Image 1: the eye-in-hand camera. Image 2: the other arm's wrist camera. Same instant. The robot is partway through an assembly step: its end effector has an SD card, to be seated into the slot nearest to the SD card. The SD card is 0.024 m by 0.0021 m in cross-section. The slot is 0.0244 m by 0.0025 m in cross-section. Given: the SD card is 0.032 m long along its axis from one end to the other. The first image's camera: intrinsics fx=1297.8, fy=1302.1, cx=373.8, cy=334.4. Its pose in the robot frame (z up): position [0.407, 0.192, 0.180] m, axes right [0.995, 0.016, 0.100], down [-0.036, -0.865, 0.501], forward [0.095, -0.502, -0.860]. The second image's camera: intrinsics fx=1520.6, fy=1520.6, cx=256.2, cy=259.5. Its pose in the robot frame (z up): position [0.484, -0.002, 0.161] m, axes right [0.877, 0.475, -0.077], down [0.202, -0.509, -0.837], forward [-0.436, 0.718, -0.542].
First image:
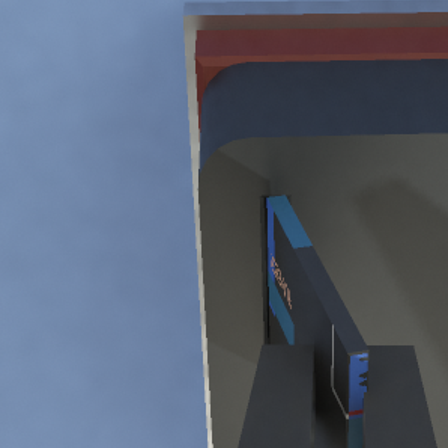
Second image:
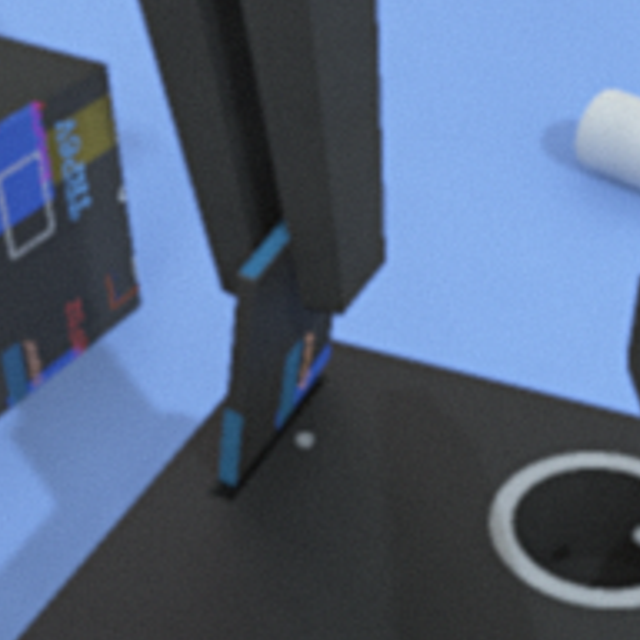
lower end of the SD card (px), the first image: x=277, y=287
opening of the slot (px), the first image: x=277, y=294
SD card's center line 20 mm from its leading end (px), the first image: x=323, y=384
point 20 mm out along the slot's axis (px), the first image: x=284, y=385
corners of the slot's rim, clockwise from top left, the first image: x=264, y=199, x=286, y=199, x=290, y=382, x=269, y=383
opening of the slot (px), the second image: x=270, y=431
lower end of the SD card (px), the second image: x=275, y=417
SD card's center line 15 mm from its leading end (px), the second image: x=286, y=327
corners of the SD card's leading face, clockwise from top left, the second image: x=313, y=353, x=328, y=359, x=234, y=486, x=218, y=479
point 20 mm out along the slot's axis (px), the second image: x=258, y=293
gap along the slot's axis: 1.1 mm
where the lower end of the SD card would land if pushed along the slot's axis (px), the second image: x=276, y=423
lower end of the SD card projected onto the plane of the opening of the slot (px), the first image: x=276, y=283
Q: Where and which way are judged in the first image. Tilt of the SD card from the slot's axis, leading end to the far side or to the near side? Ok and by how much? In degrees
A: 4° to the near side
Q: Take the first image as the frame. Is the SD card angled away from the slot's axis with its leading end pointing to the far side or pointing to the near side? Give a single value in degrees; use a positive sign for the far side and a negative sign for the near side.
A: -4
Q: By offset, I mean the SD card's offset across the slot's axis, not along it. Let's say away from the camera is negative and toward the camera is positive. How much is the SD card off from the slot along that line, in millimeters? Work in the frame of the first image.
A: +1.5 mm
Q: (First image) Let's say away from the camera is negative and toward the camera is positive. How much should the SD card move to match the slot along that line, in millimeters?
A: -1.5 mm
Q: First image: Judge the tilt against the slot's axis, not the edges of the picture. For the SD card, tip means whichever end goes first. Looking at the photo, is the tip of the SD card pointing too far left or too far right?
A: It's pointing too far left.
